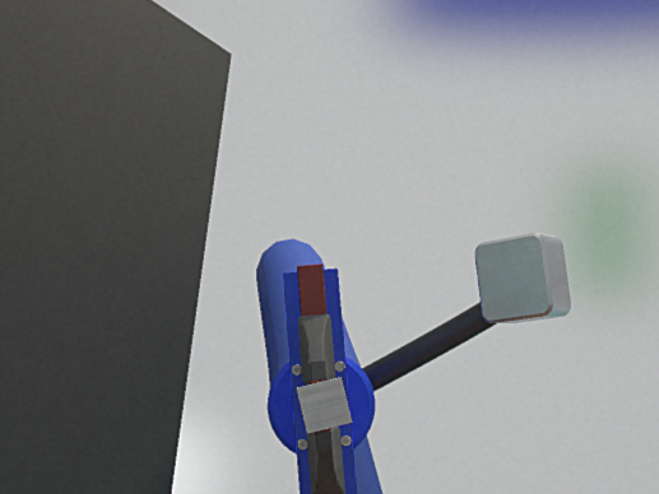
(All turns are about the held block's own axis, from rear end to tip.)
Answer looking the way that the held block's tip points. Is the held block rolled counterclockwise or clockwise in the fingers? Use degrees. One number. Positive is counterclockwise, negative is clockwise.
-9

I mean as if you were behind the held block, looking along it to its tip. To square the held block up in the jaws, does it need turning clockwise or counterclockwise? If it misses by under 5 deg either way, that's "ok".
Counterclockwise

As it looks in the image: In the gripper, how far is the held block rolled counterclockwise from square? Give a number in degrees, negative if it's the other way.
9

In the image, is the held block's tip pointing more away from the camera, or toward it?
Toward

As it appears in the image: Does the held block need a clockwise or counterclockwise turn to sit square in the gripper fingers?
Clockwise
